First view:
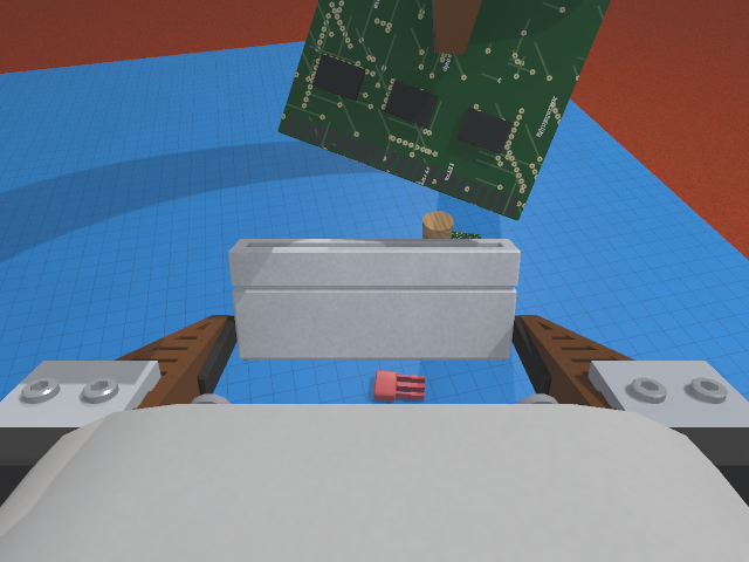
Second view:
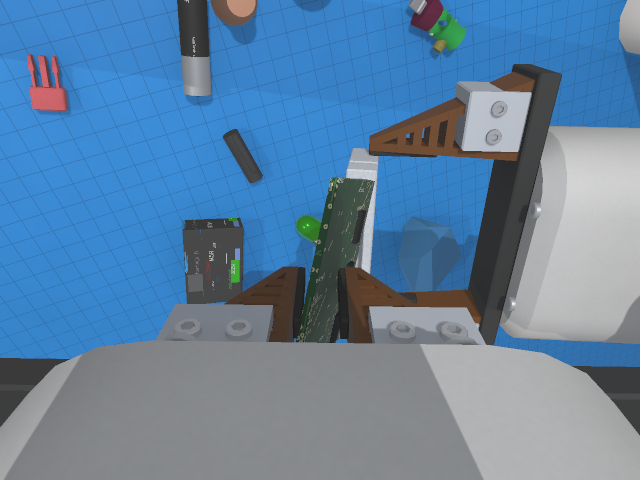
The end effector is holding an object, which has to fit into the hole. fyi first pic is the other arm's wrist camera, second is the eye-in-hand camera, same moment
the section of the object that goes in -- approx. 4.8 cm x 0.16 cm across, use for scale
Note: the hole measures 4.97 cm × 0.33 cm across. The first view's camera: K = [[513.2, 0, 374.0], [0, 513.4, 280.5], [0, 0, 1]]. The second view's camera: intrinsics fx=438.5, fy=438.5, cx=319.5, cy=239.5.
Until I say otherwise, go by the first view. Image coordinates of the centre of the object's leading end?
(397, 176)

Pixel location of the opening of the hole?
(374, 244)

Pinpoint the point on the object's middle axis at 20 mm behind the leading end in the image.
(435, 69)

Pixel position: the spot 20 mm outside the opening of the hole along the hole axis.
(374, 138)

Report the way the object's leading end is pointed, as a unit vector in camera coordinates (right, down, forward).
[-0.34, 0.92, 0.19]

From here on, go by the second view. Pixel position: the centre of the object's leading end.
(353, 261)

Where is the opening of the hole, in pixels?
(357, 252)

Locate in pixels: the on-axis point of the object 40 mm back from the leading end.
(315, 294)

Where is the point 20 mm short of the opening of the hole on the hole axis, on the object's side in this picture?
(351, 287)

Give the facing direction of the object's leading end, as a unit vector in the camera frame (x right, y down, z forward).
[0.27, -0.12, 0.96]

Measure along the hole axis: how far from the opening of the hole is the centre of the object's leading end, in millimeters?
13.1 mm

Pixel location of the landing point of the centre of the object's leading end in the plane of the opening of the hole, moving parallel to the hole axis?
(356, 240)

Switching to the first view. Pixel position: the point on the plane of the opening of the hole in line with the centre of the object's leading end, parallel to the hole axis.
(396, 243)

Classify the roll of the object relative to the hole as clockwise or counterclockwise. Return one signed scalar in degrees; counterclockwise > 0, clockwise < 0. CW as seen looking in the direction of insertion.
-7

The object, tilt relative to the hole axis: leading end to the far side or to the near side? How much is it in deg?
Near side, 9°

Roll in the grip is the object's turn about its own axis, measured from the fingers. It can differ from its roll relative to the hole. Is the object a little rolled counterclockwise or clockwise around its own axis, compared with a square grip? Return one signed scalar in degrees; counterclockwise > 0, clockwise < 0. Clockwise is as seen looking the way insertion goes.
-12

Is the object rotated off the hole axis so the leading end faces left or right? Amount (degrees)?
Left, 20°

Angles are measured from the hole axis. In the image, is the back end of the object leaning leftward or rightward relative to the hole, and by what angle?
Rightward, 20°

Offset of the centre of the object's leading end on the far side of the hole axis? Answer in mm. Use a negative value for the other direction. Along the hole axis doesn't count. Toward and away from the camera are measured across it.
0.4
